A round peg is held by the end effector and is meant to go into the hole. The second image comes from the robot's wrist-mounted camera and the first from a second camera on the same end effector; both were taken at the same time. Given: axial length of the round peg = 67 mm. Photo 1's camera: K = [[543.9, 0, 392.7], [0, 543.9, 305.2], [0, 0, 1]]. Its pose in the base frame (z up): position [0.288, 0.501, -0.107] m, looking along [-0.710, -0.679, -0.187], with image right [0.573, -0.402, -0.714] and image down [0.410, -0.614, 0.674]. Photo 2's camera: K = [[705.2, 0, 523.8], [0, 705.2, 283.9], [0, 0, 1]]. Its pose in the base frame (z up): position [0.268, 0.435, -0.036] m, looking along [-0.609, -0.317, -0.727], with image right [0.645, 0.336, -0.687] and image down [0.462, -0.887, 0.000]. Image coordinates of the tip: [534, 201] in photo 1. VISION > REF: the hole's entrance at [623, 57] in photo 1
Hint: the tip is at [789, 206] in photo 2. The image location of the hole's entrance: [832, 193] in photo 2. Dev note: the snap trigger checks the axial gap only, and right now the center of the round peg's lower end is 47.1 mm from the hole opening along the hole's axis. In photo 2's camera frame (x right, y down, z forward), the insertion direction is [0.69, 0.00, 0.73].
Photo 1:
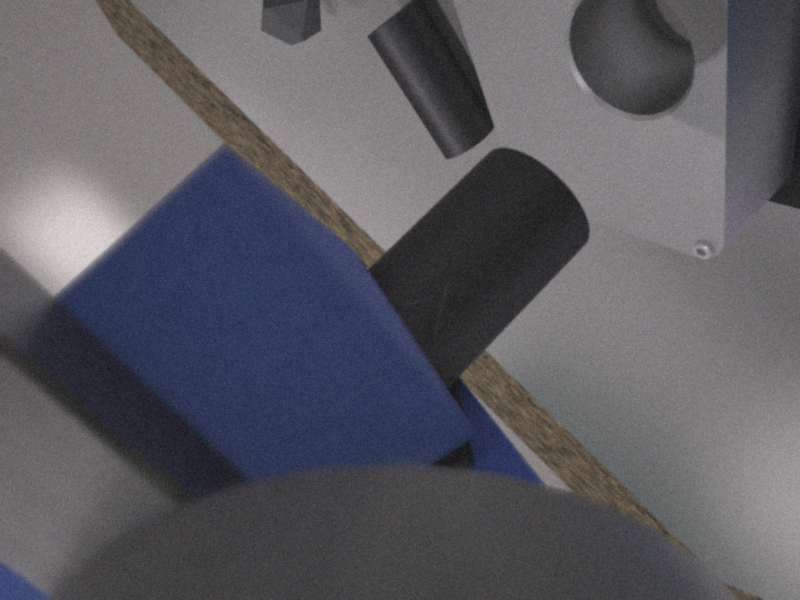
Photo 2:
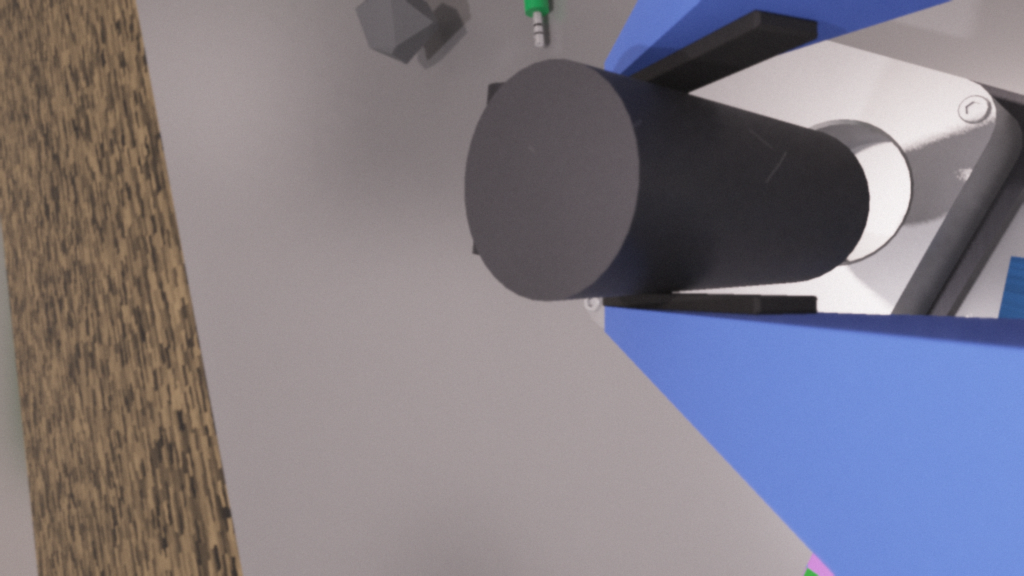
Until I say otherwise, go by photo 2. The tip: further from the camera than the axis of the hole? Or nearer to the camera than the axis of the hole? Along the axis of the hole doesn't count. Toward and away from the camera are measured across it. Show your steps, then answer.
Photo 2: tip at [789, 206], hole at [832, 193]
Photo 1: tip at [534, 201], hole at [623, 57]
Let g be the gap along the axis, d the offset away from photo 2's camera, and s the offset downward in photo 2
s ≈ 4.6 mm
In photo 2 it looks 6.3 mm out along the axis: 0.36 g + 0.93 d - 0.03 s = 6.3
In photo 1 it looks 29.8 mm out along the axis: 0.74 g + 0.58 d + 0.35 s = 29.8
Solving: g = 46.9 mm, d = -11.2 mm
Answer: Nearer

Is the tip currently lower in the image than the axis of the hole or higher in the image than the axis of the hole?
Lower

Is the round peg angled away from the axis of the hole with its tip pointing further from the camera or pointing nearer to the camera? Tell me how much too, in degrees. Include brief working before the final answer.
If it were straight, the round peg would be seen about 23° from end-on
It's seen about 25° from end-on
Its tail end leans 25 - 23 = 2° further from the camera, so its tip points nearer to the camera
Answer: Nearer, 2°

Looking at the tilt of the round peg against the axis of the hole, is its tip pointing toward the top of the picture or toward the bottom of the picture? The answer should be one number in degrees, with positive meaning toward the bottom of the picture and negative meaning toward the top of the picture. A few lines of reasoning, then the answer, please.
Tip at [789, 206]
50 mm back along its center line: [627, 190]
If it were straight, that would be at [637, 176]
The difference has a component of 15.8 px toward the bottom of the picture
At about 7.45 px/mm, that's 15.8 / 7.45 = 2.1 mm
Its tail end leans asin(2.1 / 50) = 2° that way, so its tip points toward the top of the picture
Answer: -2
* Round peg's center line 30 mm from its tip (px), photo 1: [438, 297]
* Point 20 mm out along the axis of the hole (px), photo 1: [570, 107]
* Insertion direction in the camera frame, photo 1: [0.71, -0.67, 0.19]
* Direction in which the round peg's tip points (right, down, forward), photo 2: [0.71, -0.03, 0.70]
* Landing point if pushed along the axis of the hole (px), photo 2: [872, 222]
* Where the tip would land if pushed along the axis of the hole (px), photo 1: [668, 71]

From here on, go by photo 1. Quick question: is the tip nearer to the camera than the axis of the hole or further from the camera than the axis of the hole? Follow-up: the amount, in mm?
Nearer, 6.7 mm

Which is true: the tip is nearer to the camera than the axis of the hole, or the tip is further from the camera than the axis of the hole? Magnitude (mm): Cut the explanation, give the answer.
Nearer, 6.7 mm
